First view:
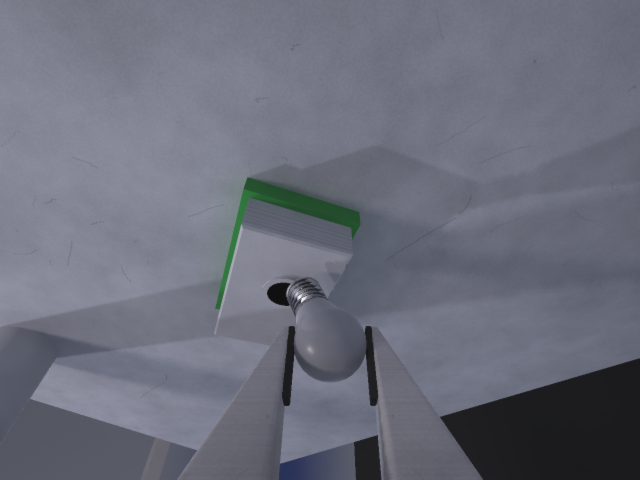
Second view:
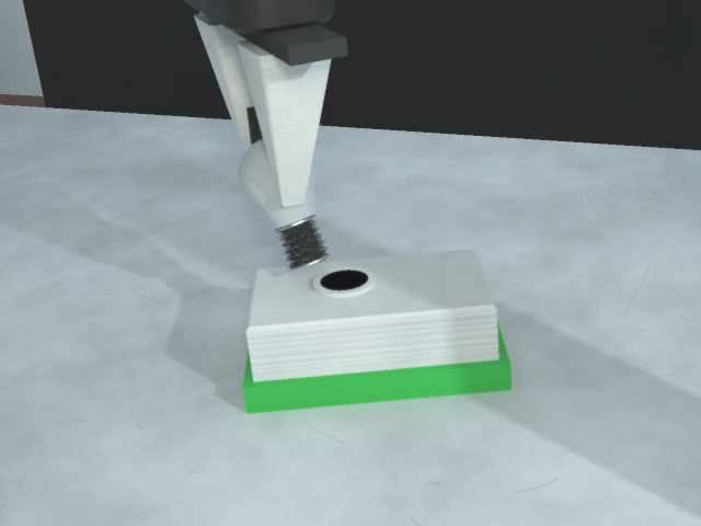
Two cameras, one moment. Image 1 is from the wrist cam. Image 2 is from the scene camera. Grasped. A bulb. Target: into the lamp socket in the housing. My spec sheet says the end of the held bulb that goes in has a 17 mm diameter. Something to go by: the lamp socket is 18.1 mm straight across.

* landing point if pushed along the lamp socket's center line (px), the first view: (303, 282)
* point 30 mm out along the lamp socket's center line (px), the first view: (278, 346)
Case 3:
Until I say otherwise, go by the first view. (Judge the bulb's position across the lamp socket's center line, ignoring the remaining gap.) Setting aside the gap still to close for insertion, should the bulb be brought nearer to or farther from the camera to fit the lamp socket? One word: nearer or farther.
farther
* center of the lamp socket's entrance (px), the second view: (344, 280)
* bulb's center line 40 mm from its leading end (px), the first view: (334, 352)
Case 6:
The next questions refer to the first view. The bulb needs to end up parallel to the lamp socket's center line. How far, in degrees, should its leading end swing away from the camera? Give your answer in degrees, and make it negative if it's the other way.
-12
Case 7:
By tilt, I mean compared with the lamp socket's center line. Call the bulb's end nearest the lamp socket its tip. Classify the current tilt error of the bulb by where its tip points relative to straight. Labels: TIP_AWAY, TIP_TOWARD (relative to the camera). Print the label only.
TIP_AWAY
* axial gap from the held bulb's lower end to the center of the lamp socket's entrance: 0.52 cm
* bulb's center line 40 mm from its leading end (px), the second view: (271, 163)
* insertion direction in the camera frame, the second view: [0.09, 0.91, 0.40]
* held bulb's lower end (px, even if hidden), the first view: (302, 290)
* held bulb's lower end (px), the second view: (310, 264)
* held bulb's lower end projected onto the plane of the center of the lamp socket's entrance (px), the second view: (312, 276)
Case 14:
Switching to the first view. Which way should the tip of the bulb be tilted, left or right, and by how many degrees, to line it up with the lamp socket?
Right, 20 degrees
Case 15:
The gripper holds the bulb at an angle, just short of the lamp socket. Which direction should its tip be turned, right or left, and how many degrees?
Right, 20 degrees
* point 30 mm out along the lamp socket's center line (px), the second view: (336, 204)
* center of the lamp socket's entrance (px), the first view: (284, 294)
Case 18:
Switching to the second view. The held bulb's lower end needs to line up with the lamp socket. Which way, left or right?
right
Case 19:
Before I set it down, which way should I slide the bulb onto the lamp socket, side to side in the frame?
Right
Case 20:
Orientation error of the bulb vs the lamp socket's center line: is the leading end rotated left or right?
right
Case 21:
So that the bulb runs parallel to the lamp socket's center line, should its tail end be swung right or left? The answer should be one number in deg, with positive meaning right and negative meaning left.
15
